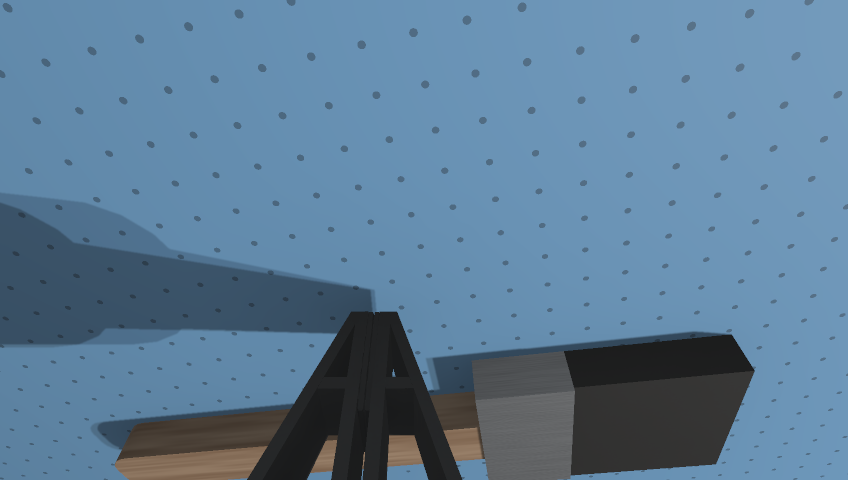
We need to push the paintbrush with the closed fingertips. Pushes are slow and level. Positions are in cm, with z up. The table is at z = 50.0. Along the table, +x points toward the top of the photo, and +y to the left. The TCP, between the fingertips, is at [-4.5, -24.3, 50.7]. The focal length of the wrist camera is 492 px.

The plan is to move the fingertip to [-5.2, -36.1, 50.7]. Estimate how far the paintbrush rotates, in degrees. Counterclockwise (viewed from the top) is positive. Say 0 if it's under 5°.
0

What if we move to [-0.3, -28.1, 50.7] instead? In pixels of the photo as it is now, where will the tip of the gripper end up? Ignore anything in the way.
[554, 191]
